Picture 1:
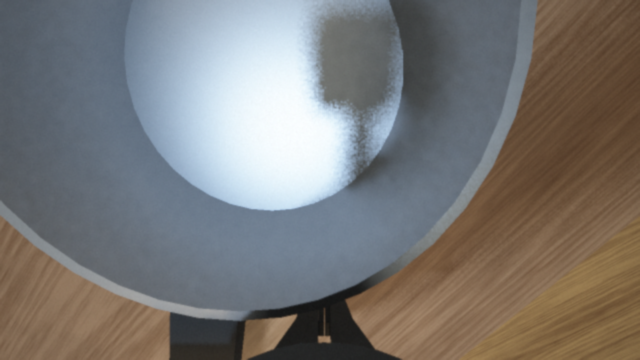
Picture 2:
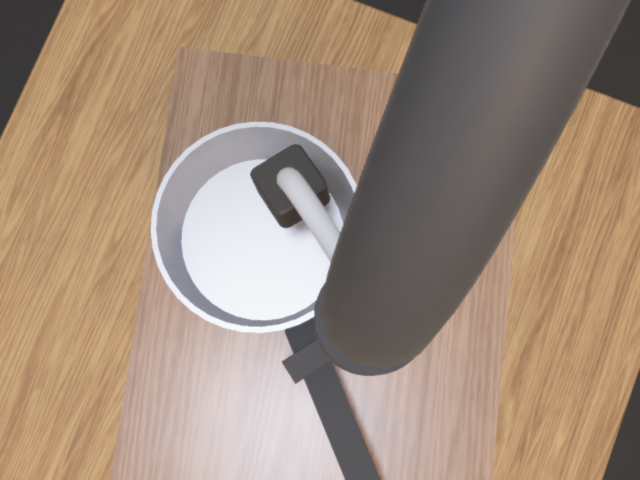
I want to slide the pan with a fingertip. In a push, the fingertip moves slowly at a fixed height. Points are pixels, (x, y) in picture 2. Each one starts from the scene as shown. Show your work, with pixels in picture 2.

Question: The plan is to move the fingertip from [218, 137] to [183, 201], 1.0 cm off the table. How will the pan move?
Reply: Center of mass: [266, 245]
Looking along the push, its line passes 7.2 cm right of the center of mass.
Pushing on the right turns it counterclockwise.
Answer: It slides, and turns counterclockwise by about 25° (seen from above).

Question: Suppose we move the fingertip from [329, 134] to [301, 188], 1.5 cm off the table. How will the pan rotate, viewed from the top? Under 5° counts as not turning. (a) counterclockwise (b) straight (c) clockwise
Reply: Center of mass: [266, 245]
Looking along the push, its line passes 0.2 cm left of the center of mass.
That leaves almost no lever to turn it.
Answer: b

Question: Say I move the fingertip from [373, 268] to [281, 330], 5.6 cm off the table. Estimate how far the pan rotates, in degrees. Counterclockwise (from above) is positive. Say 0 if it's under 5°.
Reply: Center of mass: [266, 245]
Looking along the push, its line passes 6.0 cm left of the center of mass.
Pushing on the left turns it clockwise.
Answer: -17
